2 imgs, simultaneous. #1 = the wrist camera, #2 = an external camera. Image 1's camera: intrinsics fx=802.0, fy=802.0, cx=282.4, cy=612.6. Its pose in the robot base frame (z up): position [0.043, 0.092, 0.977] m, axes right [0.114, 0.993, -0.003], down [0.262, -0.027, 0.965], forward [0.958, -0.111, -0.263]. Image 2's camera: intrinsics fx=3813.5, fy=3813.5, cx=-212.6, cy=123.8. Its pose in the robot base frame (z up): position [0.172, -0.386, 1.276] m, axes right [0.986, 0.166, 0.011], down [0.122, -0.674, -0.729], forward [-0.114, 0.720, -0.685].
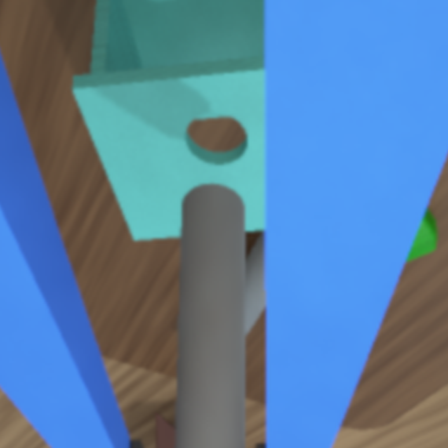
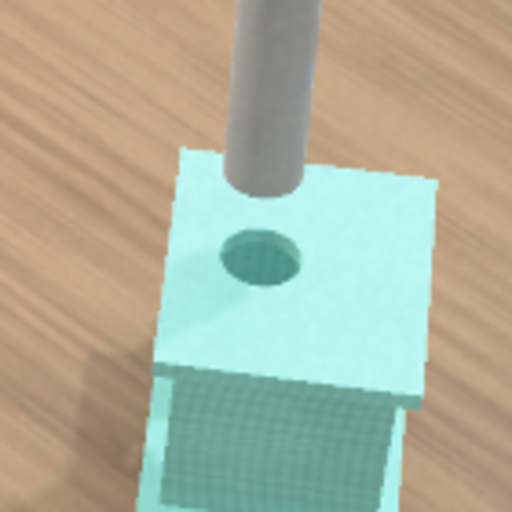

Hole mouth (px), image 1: (216, 139)
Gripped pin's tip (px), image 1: (213, 208)
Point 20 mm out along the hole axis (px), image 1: (214, 217)
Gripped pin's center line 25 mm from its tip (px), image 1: (212, 311)
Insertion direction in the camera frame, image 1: [0.00, -0.96, 0.26]
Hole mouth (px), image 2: (261, 257)
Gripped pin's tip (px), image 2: (263, 171)
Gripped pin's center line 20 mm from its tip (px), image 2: (272, 77)
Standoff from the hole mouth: 19 mm
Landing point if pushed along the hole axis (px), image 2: (252, 255)
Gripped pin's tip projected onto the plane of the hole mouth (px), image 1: (215, 133)
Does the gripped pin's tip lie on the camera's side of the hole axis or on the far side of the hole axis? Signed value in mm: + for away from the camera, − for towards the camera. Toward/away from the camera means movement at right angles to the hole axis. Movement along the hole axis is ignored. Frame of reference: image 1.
-1
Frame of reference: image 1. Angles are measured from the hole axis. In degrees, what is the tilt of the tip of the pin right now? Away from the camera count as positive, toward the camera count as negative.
+2°
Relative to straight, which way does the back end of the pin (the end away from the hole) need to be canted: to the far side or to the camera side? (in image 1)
Far side
